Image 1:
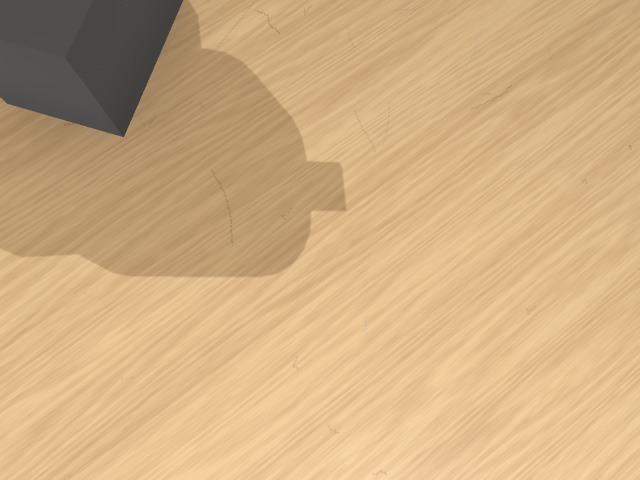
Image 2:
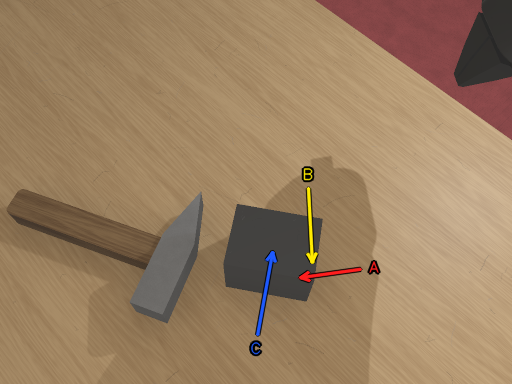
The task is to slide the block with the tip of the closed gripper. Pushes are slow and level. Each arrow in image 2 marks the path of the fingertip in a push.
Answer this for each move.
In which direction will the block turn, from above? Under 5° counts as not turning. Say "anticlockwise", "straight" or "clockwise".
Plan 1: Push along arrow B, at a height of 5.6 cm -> clockwise
